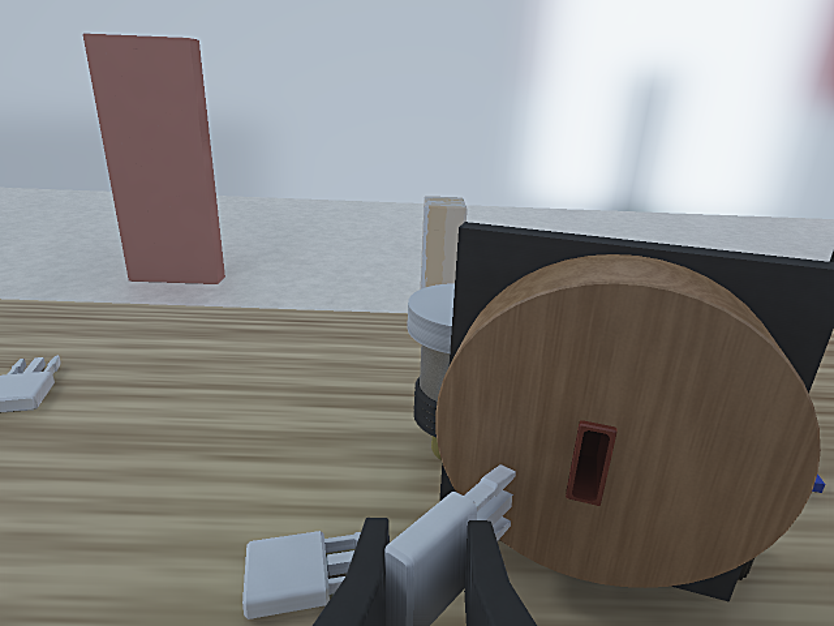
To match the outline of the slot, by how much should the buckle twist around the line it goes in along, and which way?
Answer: Clockwise, 3°.
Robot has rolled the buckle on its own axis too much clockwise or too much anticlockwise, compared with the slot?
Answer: anticlockwise
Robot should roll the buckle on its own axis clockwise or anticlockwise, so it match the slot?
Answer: clockwise
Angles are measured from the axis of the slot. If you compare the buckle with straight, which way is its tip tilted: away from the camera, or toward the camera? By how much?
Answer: Away from the camera, 3 degrees
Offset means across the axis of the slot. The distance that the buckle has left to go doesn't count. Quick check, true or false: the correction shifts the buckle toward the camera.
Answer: True
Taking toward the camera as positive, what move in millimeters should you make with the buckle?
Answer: 11.4 mm
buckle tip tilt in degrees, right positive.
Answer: 22
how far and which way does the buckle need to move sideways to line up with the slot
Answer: 19.6 mm right
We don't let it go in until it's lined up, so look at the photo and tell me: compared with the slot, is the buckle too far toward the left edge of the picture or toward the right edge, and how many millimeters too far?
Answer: Toward the left edge, 19.6 mm
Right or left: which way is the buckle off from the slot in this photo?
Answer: It's off to the left.
